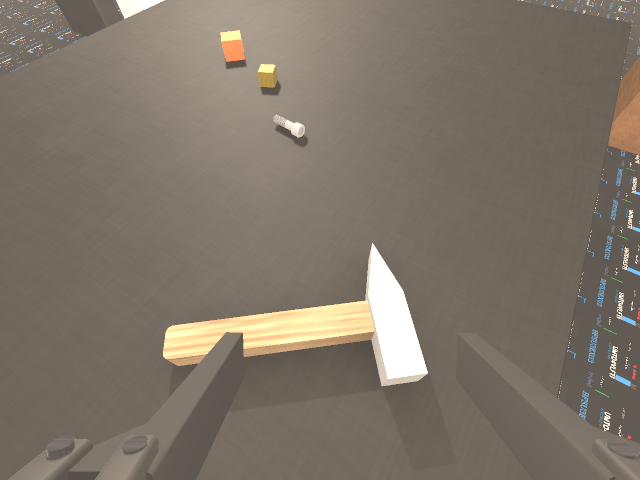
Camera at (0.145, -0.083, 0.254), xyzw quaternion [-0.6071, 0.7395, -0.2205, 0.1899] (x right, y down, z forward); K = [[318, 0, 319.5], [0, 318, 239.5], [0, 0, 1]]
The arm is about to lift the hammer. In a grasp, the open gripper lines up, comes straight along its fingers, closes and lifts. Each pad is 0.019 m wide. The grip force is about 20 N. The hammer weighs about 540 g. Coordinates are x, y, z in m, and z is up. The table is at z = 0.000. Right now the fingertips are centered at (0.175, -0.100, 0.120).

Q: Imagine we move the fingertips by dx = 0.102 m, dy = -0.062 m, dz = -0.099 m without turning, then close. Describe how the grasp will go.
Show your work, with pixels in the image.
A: Open fingertips: (333, 249) and (434, 249)
Their height above the table: 0.022 m
Way in: clear.
The fingers overlap it by 0.016 m from their tips.
Width at the pads: 0.011 m
Once gripped, the pads press on it about 20° from head-on.
Weight: about 540 g
Center of mass: (378, 322)
That's more twist than the pads can resist.
Answer: It swings in the fingers, since they grip too far from its center of mass.
